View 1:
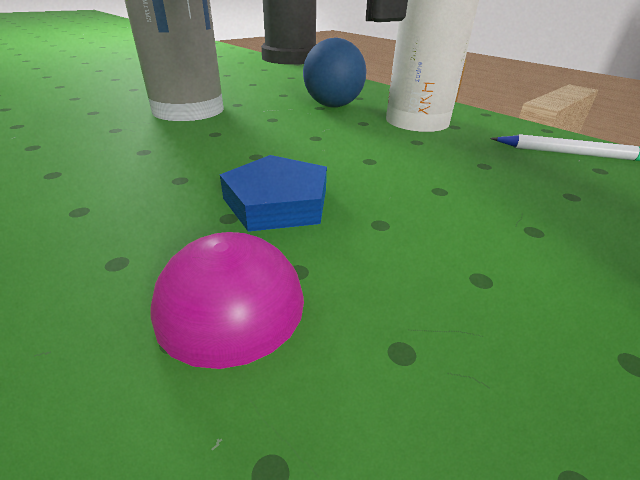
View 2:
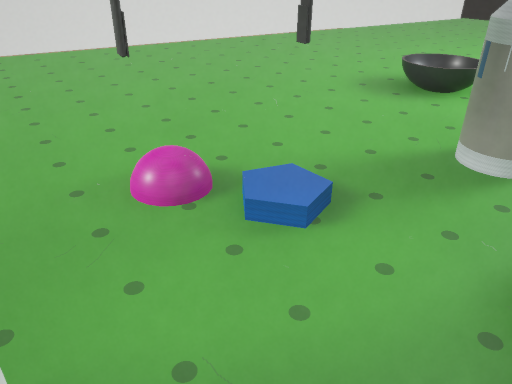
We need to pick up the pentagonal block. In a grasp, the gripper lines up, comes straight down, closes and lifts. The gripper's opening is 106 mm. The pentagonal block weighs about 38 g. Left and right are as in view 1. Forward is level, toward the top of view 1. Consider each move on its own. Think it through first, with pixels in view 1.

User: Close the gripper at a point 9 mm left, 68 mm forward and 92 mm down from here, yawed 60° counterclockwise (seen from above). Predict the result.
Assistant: Open fingertips: [192, 168] and [358, 165]
Their height above the table: 9 mm
Way in: clear.
The fingers overlap it by 6 mm from their tips.
They meet a corner or a slope.
That's too steep for friction to hold.
Answer: It slips out as the fingers close.

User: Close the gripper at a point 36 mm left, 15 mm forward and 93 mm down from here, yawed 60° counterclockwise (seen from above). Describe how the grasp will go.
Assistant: Open fingertips: [112, 213] and [317, 207]
Their height above the table: 8 mm
Way in: a finger hits the pentagonal block at [317, 190].
Answer: A finger hits the pentagonal block on the way in.
